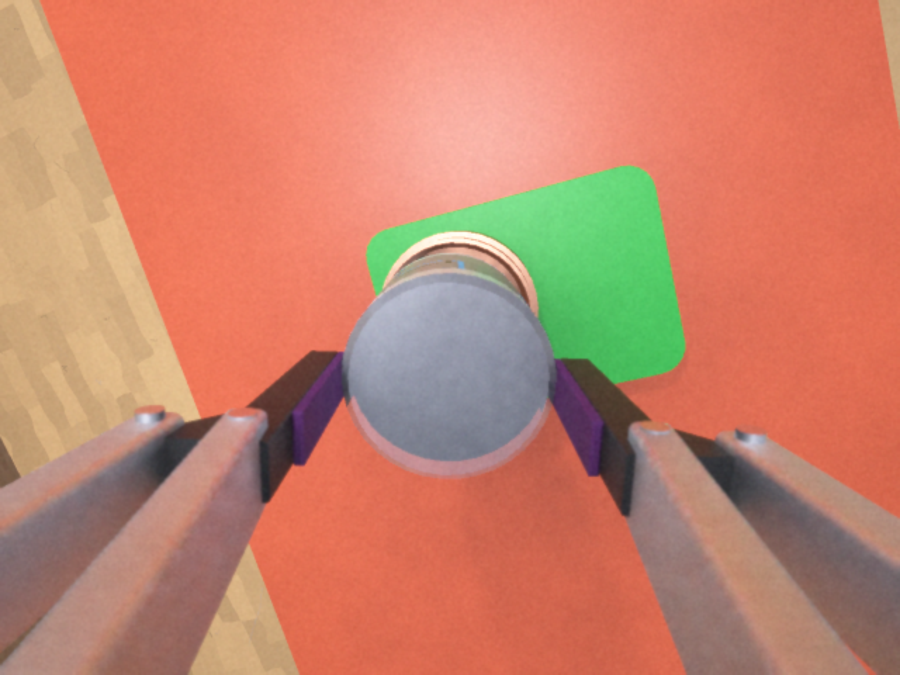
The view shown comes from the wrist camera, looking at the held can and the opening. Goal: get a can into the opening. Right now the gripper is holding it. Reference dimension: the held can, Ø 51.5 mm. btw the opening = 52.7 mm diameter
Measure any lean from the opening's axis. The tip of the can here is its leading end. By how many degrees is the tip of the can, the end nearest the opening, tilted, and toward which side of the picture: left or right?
5° to the left
